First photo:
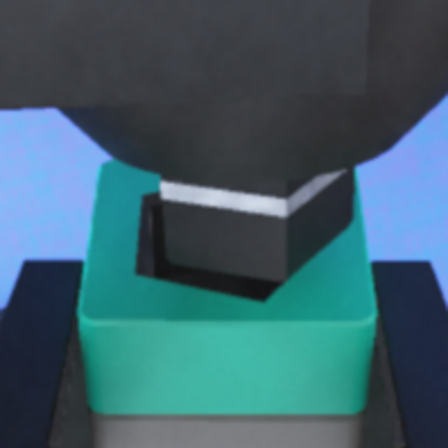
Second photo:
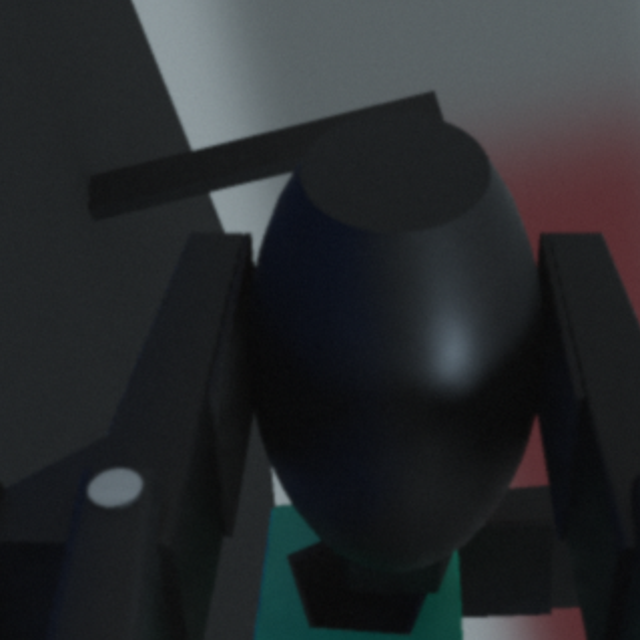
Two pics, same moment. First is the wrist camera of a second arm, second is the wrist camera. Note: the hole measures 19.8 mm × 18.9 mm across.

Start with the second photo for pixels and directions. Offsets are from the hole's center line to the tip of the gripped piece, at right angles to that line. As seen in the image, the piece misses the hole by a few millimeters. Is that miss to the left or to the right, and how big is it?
To the right, 4 mm

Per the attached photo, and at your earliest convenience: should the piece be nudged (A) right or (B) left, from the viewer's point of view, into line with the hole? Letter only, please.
B

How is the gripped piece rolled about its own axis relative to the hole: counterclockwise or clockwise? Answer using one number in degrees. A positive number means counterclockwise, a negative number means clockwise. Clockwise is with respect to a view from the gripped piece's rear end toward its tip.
0.0

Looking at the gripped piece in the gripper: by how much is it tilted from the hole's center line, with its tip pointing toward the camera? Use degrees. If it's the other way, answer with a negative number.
-2.2

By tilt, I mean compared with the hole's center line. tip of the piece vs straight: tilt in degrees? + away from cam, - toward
+2.2°

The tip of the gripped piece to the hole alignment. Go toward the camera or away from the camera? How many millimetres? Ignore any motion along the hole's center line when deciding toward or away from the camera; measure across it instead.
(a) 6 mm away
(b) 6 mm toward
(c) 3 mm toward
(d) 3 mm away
c

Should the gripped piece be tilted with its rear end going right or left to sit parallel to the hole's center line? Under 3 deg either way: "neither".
right

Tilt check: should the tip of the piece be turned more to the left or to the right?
left
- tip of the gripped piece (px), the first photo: (251, 230)
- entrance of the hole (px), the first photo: (227, 233)
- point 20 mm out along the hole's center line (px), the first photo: (228, 66)
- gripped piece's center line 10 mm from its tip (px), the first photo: (249, 142)
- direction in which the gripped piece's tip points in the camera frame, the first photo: [0.03, 0.80, 0.60]
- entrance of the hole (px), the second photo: (361, 579)
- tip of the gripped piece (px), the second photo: (394, 550)
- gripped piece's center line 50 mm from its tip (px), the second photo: (395, 247)
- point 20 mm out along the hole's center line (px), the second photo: (374, 472)
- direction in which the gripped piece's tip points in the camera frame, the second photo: [0.01, 0.83, 0.56]
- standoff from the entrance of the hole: 4 mm
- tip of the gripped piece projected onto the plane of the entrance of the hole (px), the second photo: (392, 569)
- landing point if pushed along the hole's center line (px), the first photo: (251, 259)
